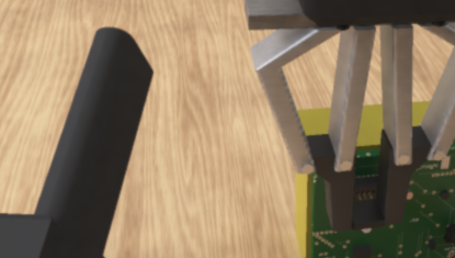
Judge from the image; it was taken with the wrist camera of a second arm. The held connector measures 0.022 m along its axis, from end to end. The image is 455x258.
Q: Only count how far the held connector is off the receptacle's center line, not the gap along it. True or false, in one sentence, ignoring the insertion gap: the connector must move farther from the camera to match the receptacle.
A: True, it must move farther from the camera.
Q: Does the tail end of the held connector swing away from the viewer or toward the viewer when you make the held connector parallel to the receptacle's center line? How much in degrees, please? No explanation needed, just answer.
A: 0.0°
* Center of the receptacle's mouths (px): [363, 192]
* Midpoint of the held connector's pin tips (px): [358, 194]
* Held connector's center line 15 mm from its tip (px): [365, 215]
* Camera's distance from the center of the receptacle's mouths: 30.4 cm
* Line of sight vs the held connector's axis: 40.8°
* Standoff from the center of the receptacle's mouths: 1.8 mm
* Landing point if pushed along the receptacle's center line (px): [357, 191]
